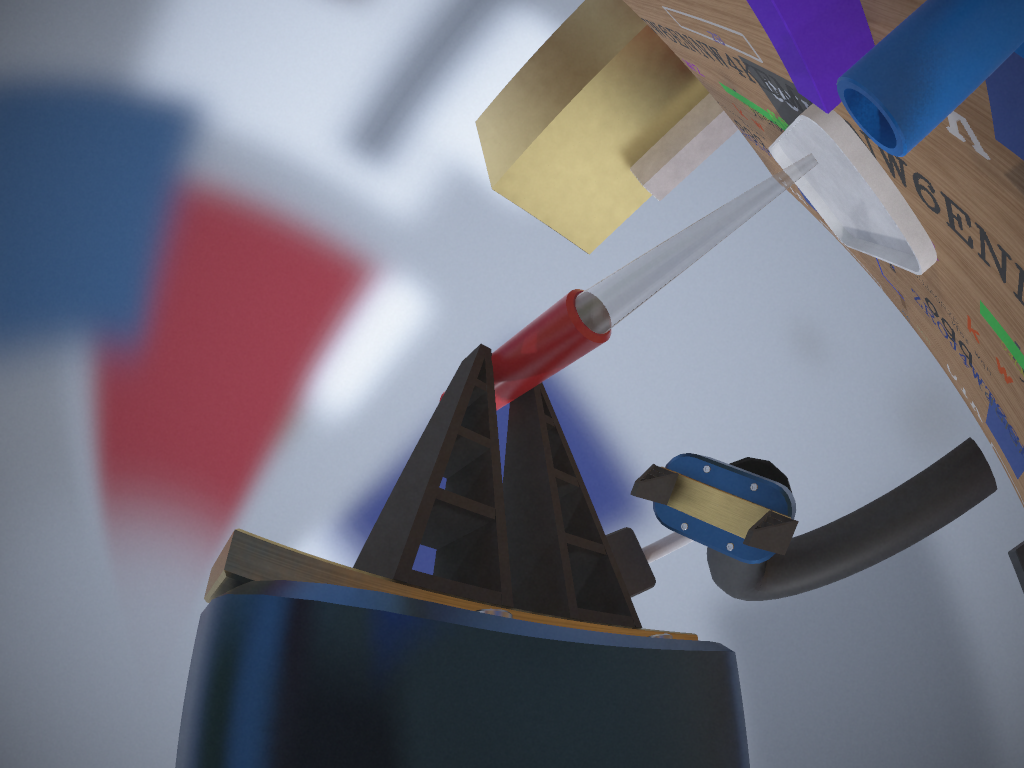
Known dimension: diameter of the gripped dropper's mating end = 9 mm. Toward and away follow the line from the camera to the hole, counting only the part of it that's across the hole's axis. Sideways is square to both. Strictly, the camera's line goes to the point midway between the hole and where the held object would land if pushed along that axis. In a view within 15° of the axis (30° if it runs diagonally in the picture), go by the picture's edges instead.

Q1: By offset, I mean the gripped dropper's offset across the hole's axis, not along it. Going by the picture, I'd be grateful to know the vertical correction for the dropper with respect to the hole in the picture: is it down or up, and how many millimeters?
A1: Down, 1.0 mm

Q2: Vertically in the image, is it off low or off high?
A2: High

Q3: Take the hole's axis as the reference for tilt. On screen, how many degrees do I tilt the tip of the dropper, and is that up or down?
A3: 6.3°, up

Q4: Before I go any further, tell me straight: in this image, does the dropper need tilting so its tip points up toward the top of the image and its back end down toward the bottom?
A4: Yes

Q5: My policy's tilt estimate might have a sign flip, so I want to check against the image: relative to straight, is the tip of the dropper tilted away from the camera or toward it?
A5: The tip is tilted toward the camera.

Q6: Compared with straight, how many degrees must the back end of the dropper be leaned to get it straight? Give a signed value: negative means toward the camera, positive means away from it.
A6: -14.2°

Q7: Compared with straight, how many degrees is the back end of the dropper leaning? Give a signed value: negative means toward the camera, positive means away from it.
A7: +14.2°

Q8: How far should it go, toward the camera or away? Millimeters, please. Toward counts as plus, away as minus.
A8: -0.8 mm

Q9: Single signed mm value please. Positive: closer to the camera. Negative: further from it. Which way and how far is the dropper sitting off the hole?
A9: 0.8

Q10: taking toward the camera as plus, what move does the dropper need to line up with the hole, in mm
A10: -0.8 mm
